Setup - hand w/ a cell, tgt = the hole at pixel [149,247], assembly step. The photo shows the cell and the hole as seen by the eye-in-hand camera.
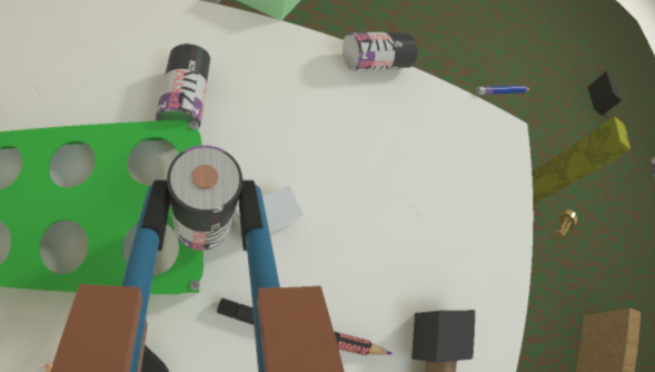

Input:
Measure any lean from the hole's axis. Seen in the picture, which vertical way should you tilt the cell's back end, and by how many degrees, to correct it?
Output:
Down, 4°

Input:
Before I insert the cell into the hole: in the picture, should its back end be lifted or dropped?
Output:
Dropped

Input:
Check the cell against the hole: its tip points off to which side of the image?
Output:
Left

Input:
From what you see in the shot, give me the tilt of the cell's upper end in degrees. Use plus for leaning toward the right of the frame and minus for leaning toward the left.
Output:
3°

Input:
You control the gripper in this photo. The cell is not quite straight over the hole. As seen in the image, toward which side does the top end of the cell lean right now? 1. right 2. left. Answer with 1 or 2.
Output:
1

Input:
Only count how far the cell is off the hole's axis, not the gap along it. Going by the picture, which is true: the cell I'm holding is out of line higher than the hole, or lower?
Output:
higher

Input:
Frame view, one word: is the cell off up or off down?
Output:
up

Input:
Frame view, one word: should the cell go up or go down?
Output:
down

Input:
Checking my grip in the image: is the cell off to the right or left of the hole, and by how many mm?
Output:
Right, 32.1 mm
